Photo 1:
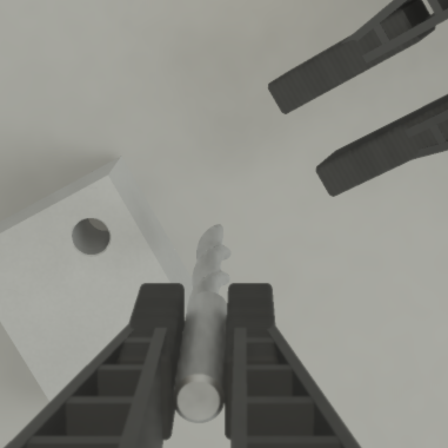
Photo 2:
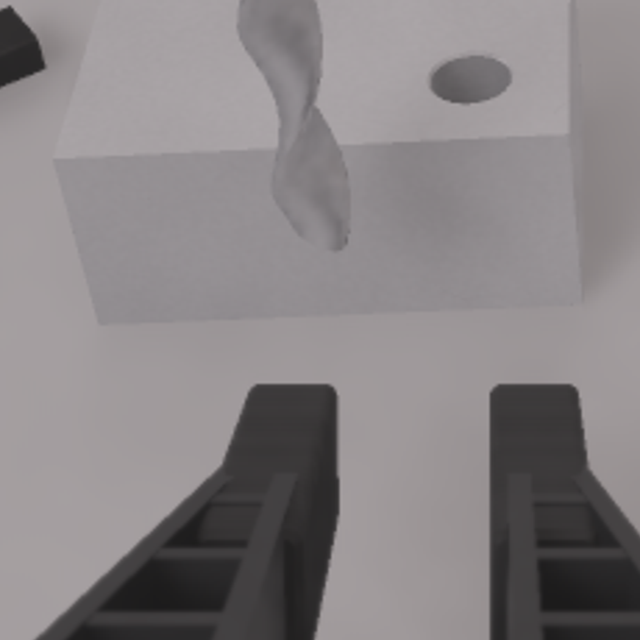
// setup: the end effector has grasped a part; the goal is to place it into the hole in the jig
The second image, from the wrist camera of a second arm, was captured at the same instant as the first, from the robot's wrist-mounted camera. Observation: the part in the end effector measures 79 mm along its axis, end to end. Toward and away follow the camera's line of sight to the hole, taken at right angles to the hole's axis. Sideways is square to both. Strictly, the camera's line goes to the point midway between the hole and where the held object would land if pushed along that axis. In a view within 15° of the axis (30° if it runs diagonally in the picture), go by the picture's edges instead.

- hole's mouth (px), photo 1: (90, 236)
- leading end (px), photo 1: (215, 239)
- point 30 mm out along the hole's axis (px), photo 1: (63, 281)
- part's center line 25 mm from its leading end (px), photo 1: (211, 275)
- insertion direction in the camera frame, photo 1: [0.01, -0.21, 0.98]
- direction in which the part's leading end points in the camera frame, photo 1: [0.00, -0.21, 0.98]
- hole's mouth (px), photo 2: (470, 77)
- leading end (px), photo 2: (318, 232)
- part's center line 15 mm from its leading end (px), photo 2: (292, 95)
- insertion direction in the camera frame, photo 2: [0.09, 0.77, 0.63]
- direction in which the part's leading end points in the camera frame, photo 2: [0.09, 0.76, 0.64]
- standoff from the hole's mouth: 0.2 mm
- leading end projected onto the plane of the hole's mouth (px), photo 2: (319, 233)
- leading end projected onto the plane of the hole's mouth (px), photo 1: (215, 239)
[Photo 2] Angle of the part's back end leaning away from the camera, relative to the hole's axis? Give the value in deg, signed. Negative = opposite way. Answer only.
-1
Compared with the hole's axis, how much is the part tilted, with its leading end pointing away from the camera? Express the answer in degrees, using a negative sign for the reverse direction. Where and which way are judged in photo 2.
1
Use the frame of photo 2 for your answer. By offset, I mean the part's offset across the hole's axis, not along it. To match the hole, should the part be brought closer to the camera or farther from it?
Farther
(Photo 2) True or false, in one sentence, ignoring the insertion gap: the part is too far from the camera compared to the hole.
False, it is not too far from the camera.
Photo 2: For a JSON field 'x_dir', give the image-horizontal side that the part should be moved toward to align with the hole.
right
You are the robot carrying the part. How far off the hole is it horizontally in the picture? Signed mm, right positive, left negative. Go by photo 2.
-15.5 mm
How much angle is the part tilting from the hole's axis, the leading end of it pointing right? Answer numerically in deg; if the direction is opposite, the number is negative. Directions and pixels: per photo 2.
0
